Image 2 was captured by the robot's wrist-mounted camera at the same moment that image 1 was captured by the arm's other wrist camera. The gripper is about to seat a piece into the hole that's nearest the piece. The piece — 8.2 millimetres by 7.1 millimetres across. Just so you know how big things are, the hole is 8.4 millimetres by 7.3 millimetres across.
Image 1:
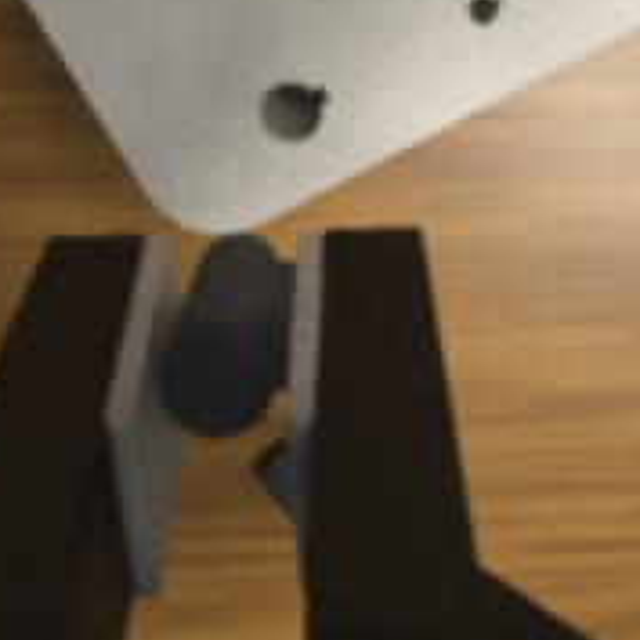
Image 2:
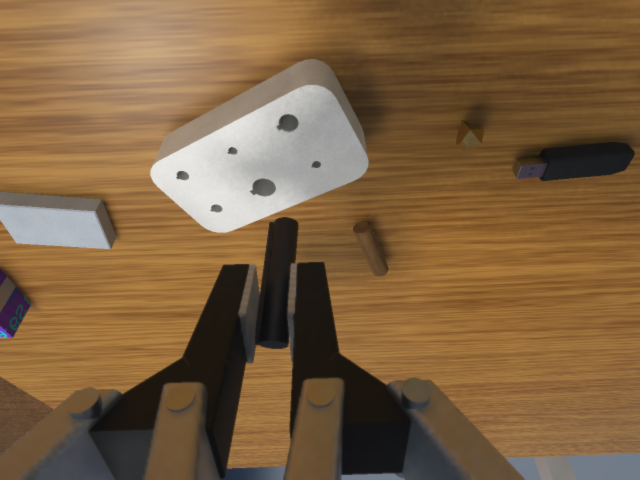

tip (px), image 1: (239, 273)
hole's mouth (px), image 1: (290, 112)
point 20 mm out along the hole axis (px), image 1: (278, 160)
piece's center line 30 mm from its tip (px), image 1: (220, 363)
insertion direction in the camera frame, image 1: [-0.02, -0.26, 0.97]
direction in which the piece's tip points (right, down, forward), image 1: [-0.08, -0.08, 0.99]
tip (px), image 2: (286, 224)
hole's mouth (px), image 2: (288, 123)
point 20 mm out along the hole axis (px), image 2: (286, 155)
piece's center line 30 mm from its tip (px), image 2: (275, 327)
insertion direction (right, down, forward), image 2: [-0.03, -0.74, 0.67]
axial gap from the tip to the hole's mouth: 52 mm
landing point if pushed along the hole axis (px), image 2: (291, 122)
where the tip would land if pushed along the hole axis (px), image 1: (283, 115)
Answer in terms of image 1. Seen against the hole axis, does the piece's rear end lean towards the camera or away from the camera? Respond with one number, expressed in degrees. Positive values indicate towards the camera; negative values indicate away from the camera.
+11.0
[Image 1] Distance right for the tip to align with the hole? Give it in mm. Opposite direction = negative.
+1
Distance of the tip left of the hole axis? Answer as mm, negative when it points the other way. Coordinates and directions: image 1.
+1
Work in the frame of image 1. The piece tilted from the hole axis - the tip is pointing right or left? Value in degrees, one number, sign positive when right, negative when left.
-0.8
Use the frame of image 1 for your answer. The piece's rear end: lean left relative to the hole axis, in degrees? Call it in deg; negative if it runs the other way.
-0.8
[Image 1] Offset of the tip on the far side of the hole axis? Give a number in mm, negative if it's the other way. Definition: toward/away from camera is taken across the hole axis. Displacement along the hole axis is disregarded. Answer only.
+1
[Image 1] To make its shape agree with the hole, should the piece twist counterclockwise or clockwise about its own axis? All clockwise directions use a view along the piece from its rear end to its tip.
counterclockwise
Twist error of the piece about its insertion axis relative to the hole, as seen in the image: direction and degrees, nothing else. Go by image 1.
clockwise 27.2°
